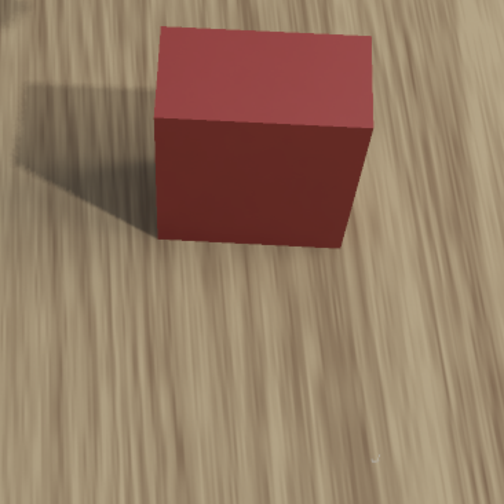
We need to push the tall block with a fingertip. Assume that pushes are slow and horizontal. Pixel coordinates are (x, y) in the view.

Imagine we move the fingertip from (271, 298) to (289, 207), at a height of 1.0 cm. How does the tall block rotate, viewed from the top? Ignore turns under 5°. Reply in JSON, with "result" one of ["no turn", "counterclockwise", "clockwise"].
{"result": "counterclockwise"}
